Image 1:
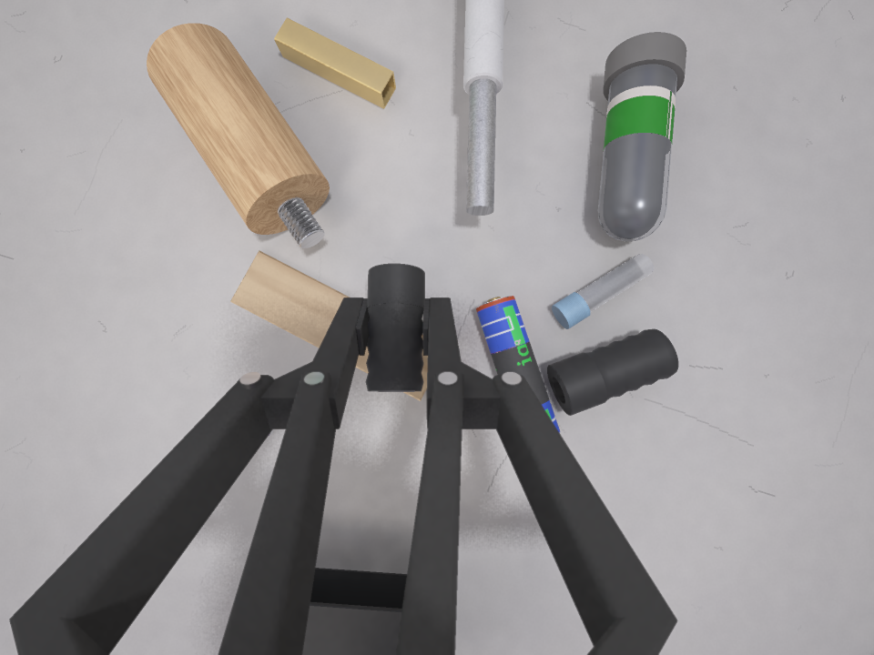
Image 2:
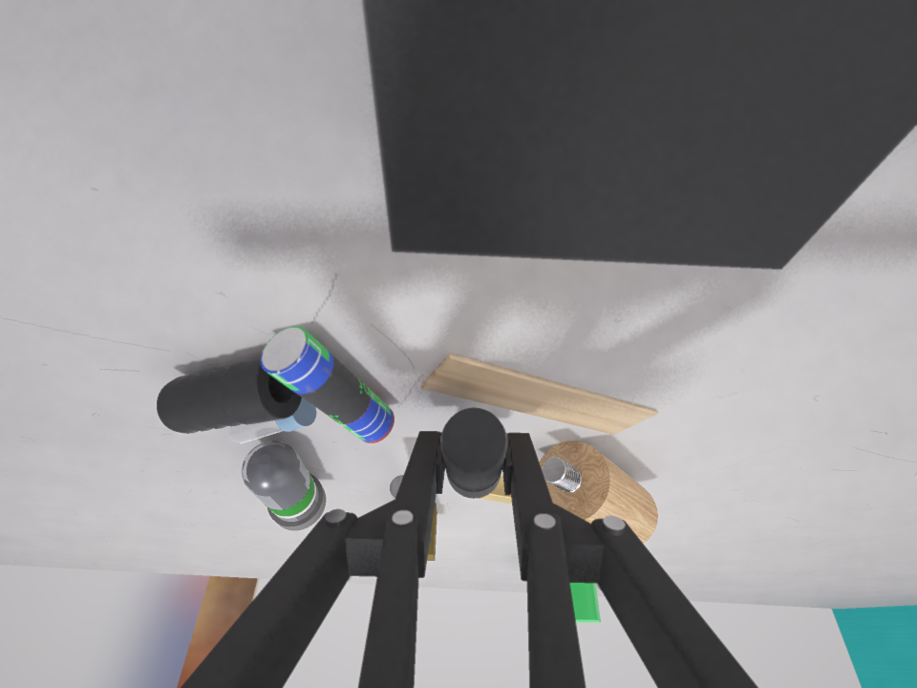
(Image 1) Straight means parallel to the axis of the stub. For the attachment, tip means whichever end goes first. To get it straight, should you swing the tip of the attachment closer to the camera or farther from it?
closer

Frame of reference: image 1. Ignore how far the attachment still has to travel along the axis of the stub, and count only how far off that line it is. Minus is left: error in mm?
-27 mm

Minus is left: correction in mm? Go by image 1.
27 mm

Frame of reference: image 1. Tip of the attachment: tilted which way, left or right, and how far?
2° to the left
